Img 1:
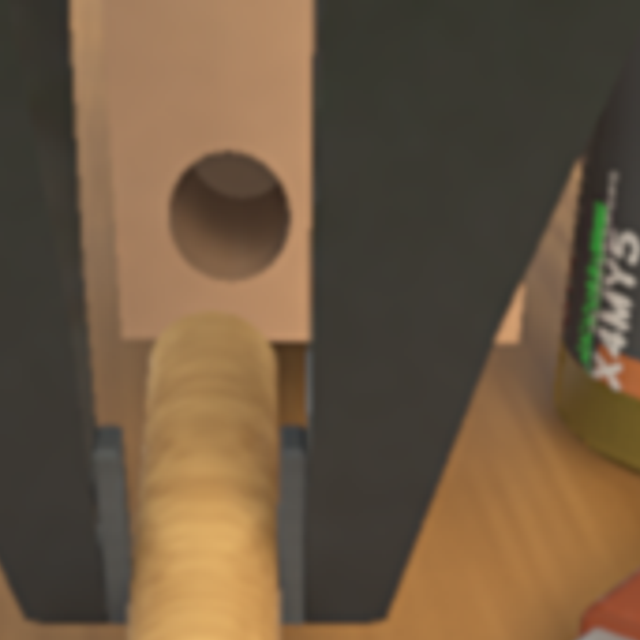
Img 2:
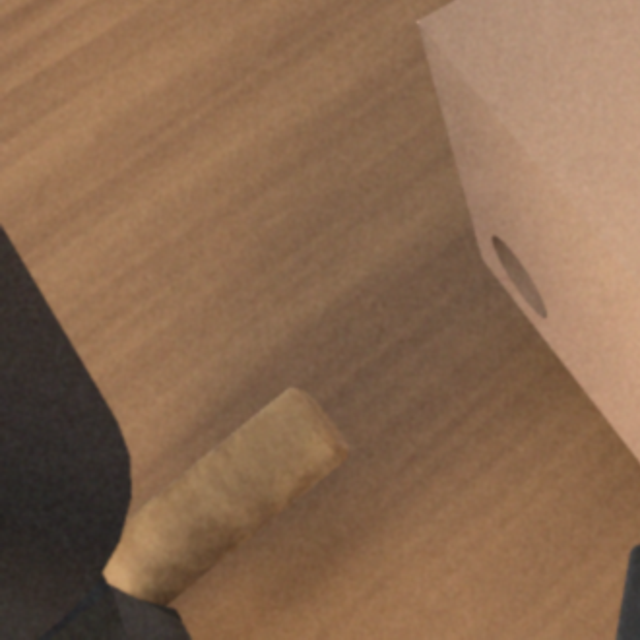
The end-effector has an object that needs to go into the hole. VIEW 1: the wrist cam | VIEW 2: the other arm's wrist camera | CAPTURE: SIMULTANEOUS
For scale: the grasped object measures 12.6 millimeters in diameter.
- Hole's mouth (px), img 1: x=229, y=217
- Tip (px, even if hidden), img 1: x=213, y=365
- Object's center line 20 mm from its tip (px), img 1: x=208, y=487
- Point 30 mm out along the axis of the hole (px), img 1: x=215, y=312
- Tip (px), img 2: x=323, y=418
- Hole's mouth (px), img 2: x=519, y=276
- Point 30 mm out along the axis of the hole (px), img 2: x=335, y=396
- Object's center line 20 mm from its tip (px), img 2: x=205, y=514
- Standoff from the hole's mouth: 32.9 mm
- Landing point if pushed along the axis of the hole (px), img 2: x=521, y=289
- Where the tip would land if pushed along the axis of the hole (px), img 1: x=228, y=256
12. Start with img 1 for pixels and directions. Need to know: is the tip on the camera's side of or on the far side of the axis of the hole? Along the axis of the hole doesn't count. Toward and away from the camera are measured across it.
Far side
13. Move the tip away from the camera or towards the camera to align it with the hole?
Towards
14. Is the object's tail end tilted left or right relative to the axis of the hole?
Right
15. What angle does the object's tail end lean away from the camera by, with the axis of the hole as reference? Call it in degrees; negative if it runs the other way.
10.2
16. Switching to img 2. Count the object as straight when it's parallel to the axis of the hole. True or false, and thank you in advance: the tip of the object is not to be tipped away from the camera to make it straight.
False
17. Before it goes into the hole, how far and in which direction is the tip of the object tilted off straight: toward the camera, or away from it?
8.8° toward the camera
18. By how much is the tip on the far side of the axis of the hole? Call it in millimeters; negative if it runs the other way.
3.8
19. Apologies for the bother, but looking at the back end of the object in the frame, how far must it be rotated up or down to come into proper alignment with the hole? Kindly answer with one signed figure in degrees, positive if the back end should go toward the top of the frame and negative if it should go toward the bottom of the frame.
+6.1°
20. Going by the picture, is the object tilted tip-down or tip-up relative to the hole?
tip-up
